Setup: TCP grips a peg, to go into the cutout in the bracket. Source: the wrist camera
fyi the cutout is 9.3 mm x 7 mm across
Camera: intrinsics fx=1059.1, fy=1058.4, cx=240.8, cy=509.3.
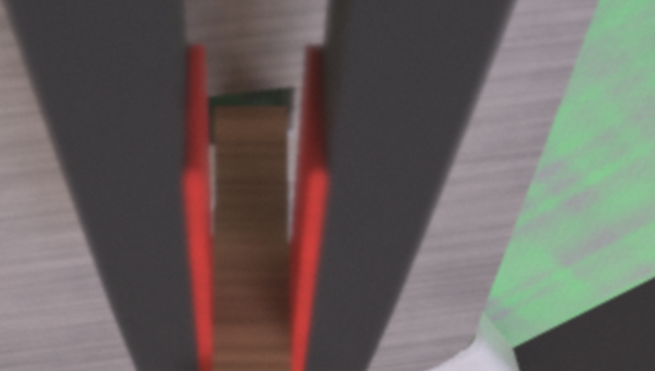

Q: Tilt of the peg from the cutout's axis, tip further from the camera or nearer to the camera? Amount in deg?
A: Nearer, 2°

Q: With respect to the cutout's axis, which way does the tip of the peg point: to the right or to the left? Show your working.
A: Tip at (250, 123)
30 mm back along its center line: (251, 357)
If it were straight, that would be at (294, 345)
The difference has a component of 44.5 px to the left
At about 9.52 px/mm, that's 44.5 / 9.52 = 4.7 mm
Its rear end leans asin(4.7 / 30) = 9° that way, so its tip points to the right
Answer: Right

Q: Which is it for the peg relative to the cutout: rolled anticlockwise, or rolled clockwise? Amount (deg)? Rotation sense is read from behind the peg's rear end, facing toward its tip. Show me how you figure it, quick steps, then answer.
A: Across its tip, its midline runs from (215, 123) to (286, 123)
Matched to the cutout, that would run from (215, 123) to (286, 123)
So it's rolled about 0°
Answer: 0°
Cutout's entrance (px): (250, 116)
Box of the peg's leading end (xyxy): [214, 105, 287, 139]
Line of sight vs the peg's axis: 51°
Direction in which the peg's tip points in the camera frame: [0.00, -0.95, 0.32]
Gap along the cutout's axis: 0.9 mm
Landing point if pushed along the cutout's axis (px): (249, 116)
